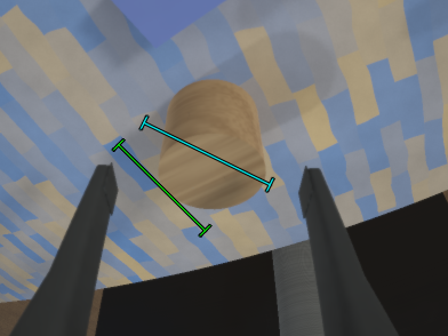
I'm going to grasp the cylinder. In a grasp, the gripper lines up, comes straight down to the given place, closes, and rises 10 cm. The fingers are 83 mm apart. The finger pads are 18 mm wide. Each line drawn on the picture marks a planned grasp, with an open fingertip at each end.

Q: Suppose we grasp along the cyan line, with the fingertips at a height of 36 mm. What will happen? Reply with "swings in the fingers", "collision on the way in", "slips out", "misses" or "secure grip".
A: secure grip
